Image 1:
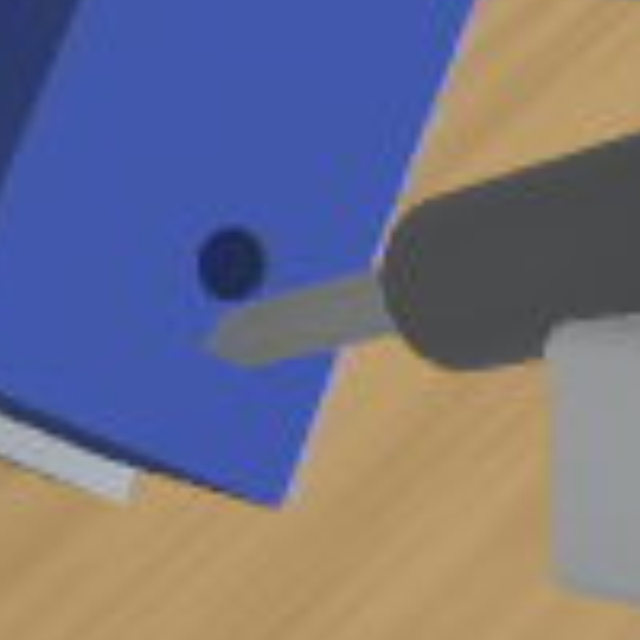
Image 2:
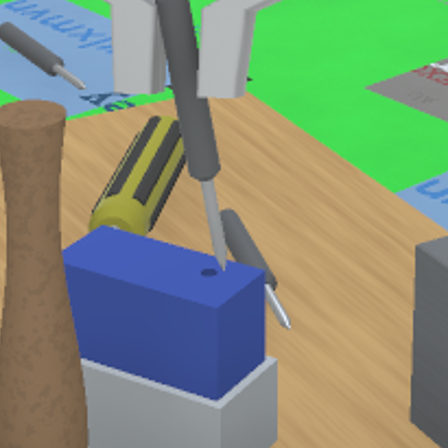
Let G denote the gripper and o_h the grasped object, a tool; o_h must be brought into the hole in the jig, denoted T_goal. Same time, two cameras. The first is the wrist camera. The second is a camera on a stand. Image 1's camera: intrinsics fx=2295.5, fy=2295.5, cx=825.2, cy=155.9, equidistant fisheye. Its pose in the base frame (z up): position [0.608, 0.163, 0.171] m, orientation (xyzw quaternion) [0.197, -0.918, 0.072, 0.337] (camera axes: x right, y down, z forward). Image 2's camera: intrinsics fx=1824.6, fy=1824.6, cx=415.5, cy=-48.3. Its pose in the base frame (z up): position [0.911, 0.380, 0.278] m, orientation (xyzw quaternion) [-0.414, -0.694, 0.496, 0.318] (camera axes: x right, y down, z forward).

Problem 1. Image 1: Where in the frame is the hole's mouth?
(231, 264)
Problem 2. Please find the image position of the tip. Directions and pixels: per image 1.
(206, 345)
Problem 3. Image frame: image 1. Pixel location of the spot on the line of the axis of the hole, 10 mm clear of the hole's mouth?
(312, 271)
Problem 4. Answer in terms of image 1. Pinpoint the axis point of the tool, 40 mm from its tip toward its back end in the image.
(605, 246)
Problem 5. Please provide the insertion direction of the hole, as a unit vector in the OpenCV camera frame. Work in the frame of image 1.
[-0.65, 0.00, 0.76]
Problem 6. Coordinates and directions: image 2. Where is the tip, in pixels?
(224, 270)
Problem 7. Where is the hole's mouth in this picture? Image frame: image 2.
(208, 272)
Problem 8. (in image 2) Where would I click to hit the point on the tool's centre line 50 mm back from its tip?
(189, 92)
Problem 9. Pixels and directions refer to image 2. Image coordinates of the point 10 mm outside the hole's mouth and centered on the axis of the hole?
(208, 237)
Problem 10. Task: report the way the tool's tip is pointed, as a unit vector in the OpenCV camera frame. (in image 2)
[0.14, 0.94, 0.30]
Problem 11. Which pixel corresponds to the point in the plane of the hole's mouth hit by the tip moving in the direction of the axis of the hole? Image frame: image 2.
(224, 278)
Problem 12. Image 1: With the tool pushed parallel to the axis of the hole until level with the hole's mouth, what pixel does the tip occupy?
(189, 342)
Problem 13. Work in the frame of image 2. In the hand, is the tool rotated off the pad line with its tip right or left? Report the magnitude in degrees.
right, 9.8°
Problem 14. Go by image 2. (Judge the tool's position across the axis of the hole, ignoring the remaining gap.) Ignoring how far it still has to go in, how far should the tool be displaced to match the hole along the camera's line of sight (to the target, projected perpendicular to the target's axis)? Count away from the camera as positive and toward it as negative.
+3.4 mm
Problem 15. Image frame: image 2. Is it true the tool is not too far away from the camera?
Yes
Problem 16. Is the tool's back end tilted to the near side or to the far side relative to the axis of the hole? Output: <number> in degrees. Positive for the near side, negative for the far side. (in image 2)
-1.3
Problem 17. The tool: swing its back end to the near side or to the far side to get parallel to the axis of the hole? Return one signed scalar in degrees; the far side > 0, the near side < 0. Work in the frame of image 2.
-1.3
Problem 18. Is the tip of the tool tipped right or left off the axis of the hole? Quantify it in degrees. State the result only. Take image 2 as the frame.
right, 9.7°
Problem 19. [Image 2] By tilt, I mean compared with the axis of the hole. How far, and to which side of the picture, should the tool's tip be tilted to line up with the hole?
9.7° to the left
